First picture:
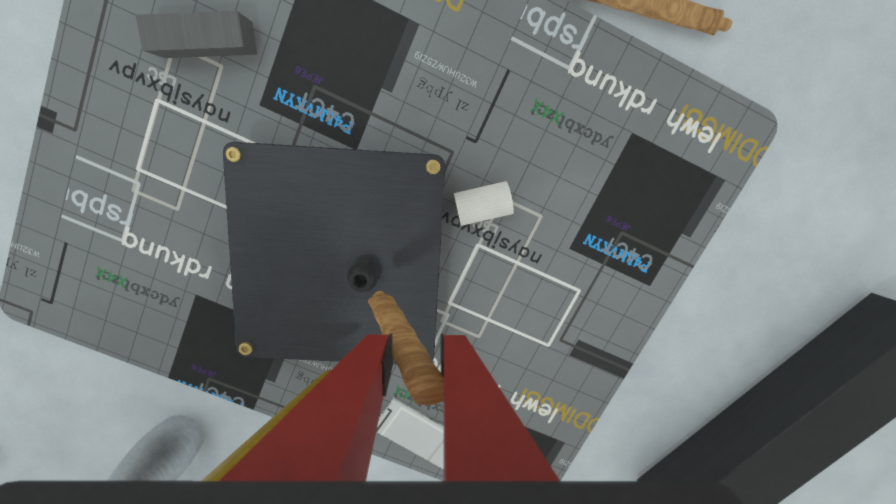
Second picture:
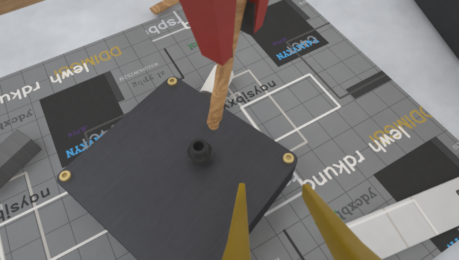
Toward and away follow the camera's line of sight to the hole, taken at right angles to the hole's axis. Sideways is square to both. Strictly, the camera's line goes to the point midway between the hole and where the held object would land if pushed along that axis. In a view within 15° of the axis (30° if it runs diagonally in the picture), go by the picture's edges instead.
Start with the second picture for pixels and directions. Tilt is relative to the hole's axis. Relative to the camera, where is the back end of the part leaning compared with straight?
Away from the camera
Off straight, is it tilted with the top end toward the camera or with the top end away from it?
Top away
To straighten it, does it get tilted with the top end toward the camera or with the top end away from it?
Top toward
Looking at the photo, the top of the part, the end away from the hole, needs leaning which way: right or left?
left
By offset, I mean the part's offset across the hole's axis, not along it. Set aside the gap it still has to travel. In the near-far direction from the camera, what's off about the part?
It's too far from the camera.
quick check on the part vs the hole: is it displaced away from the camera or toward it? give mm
away from the camera, 4.5 mm
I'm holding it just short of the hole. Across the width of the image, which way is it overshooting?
To the right.
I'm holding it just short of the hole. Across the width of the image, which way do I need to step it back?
To the left.
